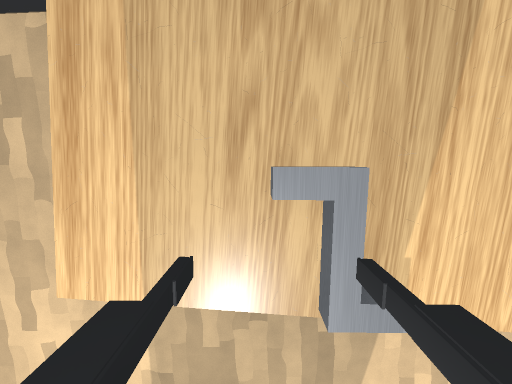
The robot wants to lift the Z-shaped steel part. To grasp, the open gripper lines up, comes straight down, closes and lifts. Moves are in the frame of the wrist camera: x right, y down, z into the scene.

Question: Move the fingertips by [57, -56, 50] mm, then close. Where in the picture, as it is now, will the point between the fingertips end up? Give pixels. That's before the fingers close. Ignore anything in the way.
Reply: [340, 175]

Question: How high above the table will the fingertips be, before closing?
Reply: 9 mm

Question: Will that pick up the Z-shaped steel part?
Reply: No.
